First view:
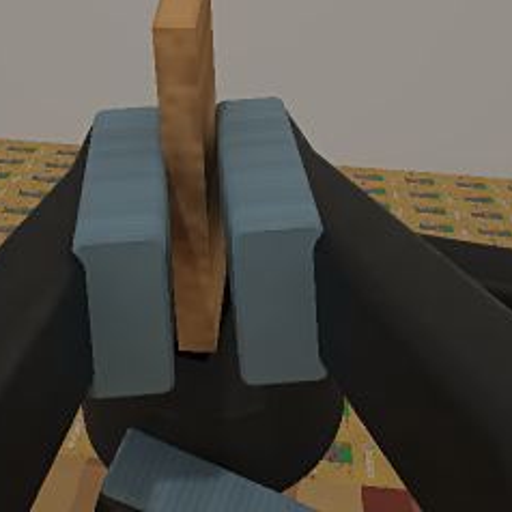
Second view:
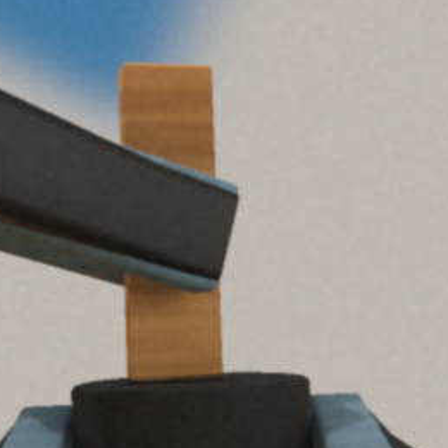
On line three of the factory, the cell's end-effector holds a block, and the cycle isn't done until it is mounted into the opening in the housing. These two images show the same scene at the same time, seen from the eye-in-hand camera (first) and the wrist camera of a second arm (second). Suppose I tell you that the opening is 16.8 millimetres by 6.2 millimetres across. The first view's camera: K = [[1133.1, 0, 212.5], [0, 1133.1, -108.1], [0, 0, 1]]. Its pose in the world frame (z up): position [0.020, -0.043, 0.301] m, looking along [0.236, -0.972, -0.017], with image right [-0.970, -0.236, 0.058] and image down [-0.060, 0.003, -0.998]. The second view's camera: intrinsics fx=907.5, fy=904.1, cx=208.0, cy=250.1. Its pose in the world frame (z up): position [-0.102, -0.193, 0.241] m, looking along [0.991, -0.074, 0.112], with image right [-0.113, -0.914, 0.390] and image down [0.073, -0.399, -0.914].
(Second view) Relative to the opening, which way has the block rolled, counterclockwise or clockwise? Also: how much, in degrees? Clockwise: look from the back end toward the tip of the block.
13.2° counterclockwise

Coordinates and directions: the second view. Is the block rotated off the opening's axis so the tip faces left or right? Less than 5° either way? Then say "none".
none

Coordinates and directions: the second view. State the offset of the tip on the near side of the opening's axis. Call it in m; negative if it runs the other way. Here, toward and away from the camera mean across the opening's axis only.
-0.0002

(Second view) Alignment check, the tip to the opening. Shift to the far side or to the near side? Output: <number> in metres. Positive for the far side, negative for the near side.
-0.0002

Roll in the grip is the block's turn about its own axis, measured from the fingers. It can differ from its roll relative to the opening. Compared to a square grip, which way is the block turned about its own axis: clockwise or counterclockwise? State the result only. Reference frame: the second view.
Clockwise
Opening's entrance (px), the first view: (205, 314)
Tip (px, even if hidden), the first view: (203, 311)
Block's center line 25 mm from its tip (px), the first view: (194, 179)
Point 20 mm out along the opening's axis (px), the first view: (197, 211)
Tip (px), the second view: (175, 378)
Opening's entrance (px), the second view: (175, 381)
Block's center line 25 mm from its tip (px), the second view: (170, 237)
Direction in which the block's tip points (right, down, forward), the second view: [0.04, 1.00, -0.07]
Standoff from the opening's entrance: 0.0005 m
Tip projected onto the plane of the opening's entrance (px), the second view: (175, 381)
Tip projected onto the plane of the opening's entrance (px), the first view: (203, 314)
